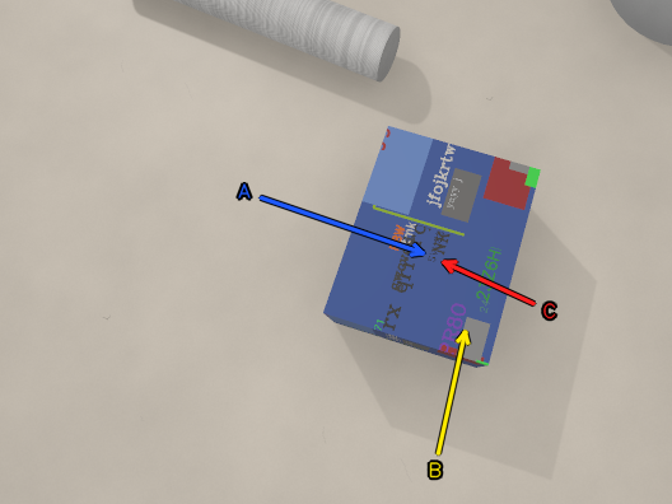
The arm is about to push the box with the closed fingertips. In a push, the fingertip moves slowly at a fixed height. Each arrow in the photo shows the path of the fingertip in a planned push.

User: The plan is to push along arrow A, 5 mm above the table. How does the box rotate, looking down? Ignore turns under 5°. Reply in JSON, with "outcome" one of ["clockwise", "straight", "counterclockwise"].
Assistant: {"outcome": "straight"}
